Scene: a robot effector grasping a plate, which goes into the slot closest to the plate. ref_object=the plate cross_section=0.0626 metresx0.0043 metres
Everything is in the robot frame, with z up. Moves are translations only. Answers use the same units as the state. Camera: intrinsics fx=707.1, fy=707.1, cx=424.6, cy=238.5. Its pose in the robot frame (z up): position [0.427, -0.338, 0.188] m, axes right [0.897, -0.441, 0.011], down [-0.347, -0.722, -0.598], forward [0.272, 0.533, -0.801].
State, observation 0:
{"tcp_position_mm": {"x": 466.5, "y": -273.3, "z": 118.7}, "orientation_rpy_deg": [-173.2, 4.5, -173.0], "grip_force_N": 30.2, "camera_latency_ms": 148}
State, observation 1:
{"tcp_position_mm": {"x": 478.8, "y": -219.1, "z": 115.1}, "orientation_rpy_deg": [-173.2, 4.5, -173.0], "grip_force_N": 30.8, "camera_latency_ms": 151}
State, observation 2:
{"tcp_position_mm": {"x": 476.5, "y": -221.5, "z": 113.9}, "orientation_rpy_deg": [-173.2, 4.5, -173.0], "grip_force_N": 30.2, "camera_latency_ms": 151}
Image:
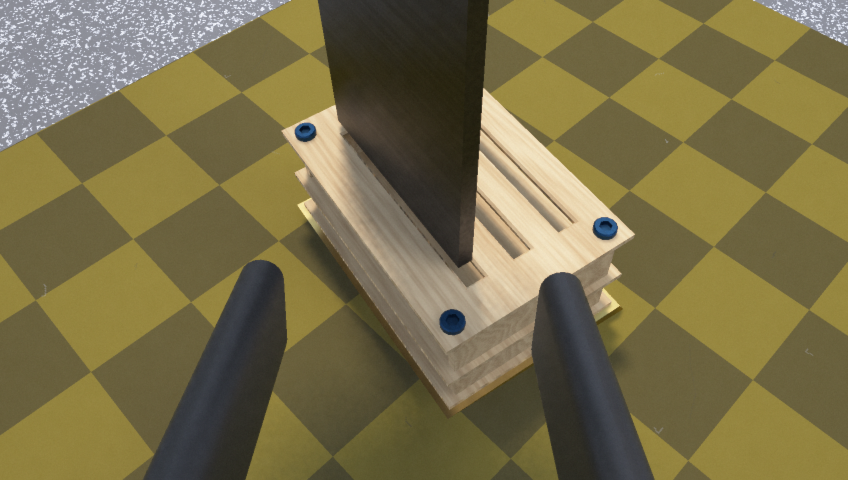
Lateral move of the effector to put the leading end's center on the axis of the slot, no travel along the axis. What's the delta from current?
{"x": 0.3, "y": -4.3, "z": 0.0}
